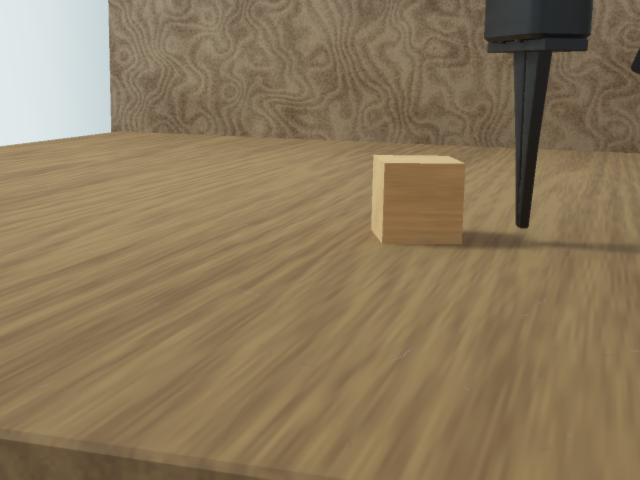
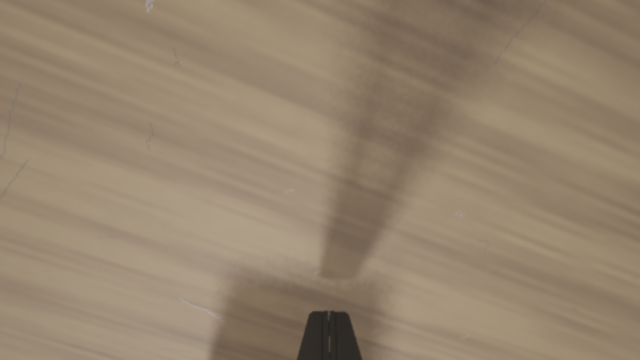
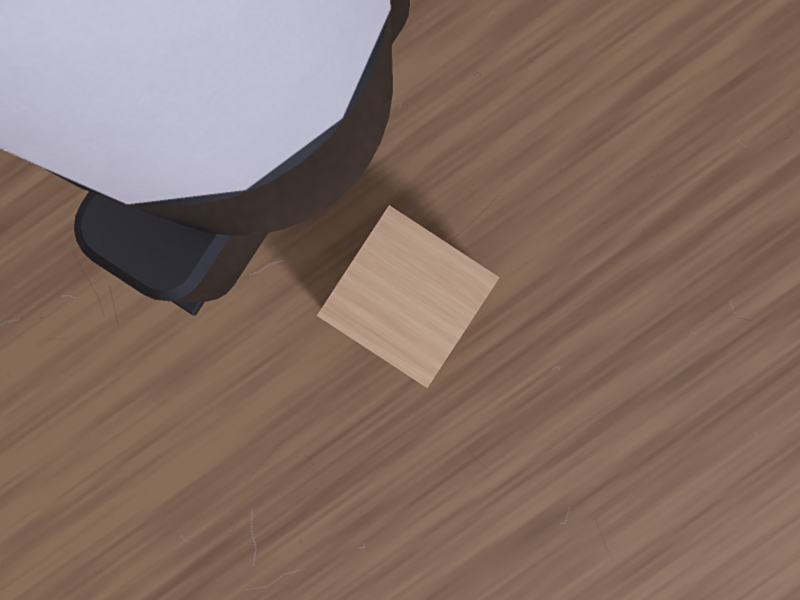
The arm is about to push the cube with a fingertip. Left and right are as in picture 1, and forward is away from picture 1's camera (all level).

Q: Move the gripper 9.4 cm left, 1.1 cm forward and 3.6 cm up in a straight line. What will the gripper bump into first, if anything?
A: The cube
